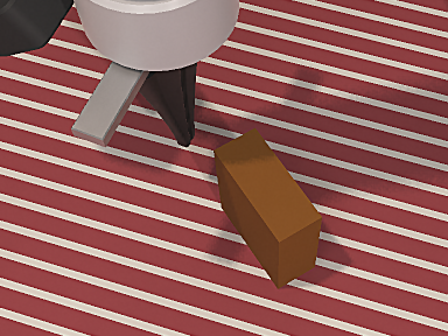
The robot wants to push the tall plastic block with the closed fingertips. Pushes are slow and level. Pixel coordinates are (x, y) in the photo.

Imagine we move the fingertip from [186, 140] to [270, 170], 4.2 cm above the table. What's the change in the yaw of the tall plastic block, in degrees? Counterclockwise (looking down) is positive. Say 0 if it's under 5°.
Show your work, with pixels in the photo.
In the photo, it goes mostly right.
The center of mass is at [267, 212]. Projected to the push's height, it's at [266, 203].
The push's line passes above the center of mass.
Pushing right, above the center of mass, turns it clockwise.
Answer: -16
